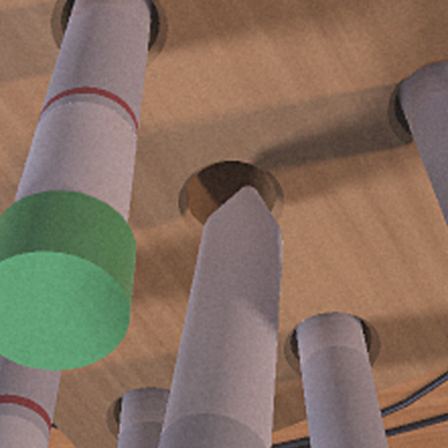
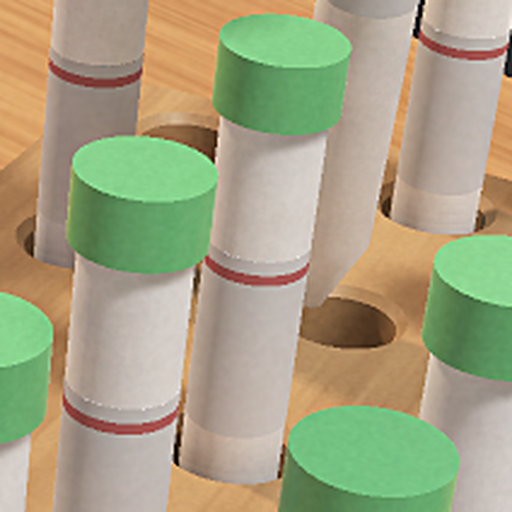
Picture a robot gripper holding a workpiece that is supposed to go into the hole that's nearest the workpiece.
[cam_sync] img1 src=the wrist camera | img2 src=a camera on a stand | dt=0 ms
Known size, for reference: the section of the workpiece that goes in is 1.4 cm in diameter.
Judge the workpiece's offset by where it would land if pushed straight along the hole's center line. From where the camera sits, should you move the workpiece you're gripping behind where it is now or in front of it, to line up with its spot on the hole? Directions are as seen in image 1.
Behind
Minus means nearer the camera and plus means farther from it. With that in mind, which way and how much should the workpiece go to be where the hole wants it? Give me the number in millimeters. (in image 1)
+3.6 mm
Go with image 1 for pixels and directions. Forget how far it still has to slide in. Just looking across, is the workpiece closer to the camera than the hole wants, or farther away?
closer
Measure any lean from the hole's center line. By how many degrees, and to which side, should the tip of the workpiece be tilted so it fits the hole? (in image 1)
7° to the left
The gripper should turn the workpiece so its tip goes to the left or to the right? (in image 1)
So the tip goes to the left.
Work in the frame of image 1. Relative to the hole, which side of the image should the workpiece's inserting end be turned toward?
Left
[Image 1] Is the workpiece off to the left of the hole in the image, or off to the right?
It's off to the right.
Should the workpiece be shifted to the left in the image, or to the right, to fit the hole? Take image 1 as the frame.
It should be shifted to the left.
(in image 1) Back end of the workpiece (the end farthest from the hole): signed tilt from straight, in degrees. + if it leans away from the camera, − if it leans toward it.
-5°
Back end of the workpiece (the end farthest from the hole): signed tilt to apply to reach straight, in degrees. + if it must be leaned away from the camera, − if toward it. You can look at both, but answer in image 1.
5°
